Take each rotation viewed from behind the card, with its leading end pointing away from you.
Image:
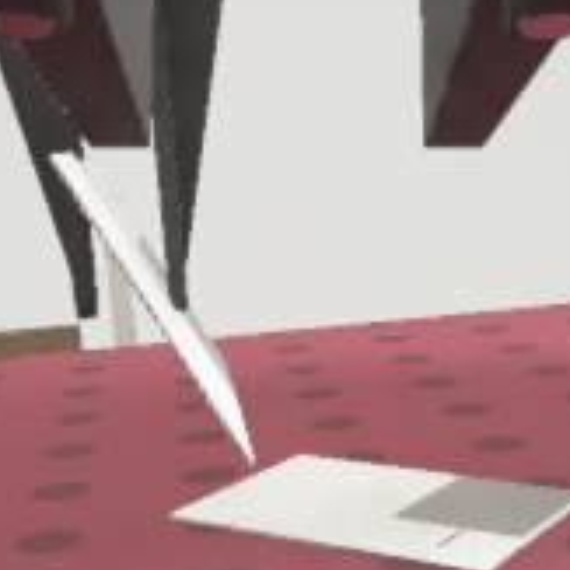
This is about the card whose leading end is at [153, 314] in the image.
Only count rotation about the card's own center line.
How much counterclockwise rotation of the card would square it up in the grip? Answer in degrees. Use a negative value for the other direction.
+27
